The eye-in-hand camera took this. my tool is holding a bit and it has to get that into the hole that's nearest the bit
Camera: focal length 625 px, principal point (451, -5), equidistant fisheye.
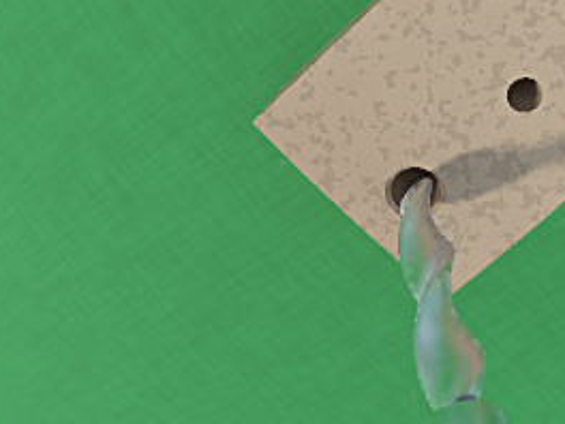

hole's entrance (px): (415, 192)
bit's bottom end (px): (416, 197)
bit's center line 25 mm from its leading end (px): (433, 280)
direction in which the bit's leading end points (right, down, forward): [-0.16, -0.26, 0.95]
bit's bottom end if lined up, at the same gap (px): (415, 197)
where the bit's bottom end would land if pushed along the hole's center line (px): (415, 192)
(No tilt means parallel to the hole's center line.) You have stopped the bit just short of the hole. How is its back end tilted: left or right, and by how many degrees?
Right, 5.6°
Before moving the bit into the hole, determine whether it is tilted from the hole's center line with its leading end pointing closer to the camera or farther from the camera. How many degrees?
9.5 degrees closer
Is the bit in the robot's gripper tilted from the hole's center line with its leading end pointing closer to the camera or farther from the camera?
closer
